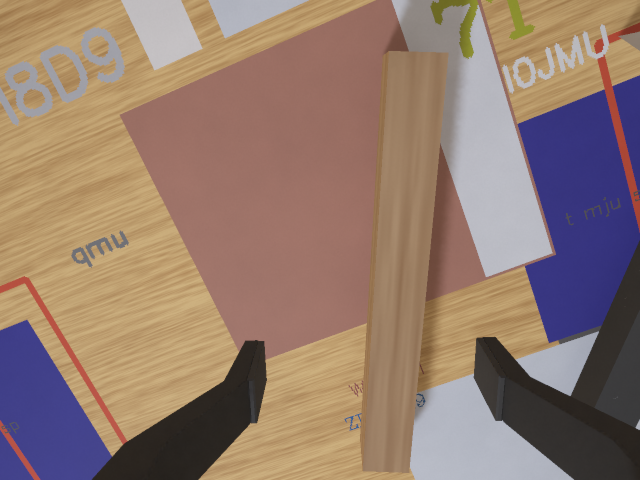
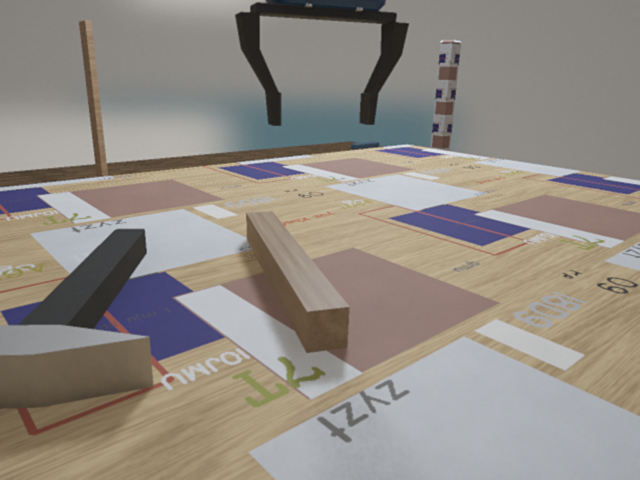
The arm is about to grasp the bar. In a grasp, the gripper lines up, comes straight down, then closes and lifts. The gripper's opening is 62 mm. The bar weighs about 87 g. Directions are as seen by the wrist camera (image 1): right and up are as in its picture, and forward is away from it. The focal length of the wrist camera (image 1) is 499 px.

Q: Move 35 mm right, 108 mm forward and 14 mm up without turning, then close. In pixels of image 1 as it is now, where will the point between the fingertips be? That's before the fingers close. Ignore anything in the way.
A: [417, 280]

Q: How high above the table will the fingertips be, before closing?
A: 12 mm

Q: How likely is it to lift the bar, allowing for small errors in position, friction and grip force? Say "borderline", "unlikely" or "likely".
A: likely
